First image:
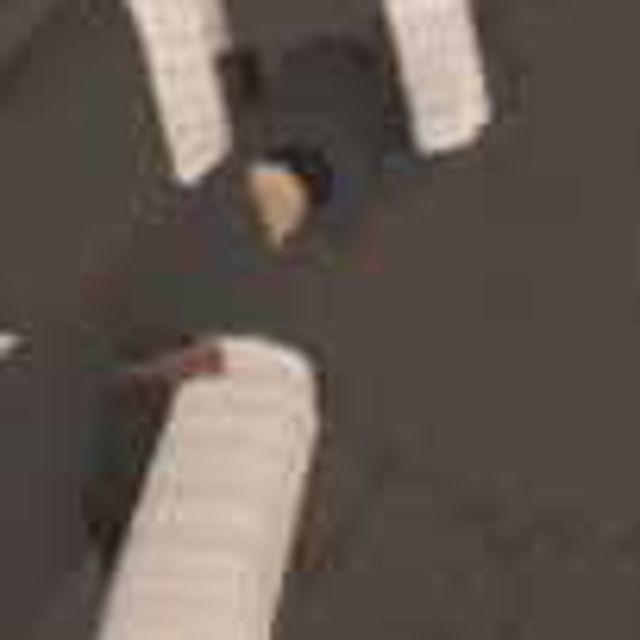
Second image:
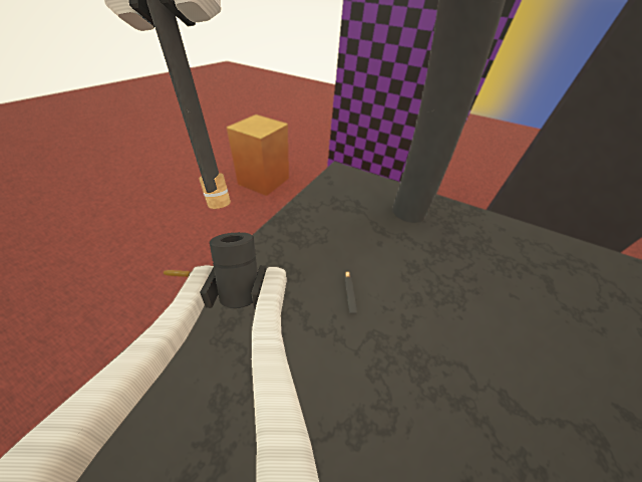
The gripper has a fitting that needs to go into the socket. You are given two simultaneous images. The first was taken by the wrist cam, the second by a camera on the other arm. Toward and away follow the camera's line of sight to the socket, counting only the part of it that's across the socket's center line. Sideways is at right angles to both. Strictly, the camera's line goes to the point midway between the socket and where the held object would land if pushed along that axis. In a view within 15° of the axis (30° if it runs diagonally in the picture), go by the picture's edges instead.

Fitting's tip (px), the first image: [267, 198]
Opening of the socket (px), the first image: [296, 180]
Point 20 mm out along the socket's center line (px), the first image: [252, 276]
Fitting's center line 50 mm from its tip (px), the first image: [84, 406]
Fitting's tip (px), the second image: [219, 204]
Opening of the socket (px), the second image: [231, 238]
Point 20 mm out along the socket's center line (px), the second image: [223, 178]
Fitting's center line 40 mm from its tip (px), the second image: [171, 40]
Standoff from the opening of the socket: 12.4 mm
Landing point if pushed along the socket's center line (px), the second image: [225, 242]
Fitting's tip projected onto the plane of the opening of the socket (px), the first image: [293, 144]
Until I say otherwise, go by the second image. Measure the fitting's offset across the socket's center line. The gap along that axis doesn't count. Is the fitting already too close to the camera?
Yes
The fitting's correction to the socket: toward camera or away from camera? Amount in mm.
Away from camera, 3.2 mm.
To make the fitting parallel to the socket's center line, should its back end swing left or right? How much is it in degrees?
Right, 7 degrees
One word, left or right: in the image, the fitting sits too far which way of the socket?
left
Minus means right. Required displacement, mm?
-2.2 mm
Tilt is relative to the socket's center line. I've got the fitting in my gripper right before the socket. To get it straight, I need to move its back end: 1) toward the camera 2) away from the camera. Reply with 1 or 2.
2
